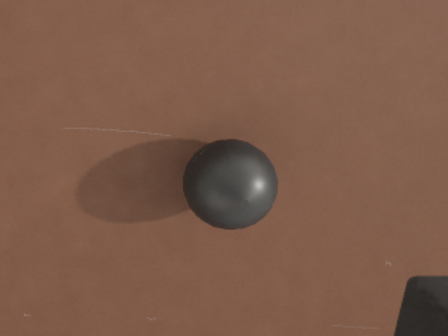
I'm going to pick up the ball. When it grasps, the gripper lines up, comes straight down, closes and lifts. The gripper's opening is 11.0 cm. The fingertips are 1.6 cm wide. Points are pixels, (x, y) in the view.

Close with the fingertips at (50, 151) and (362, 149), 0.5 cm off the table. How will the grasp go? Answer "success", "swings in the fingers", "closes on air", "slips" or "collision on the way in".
success
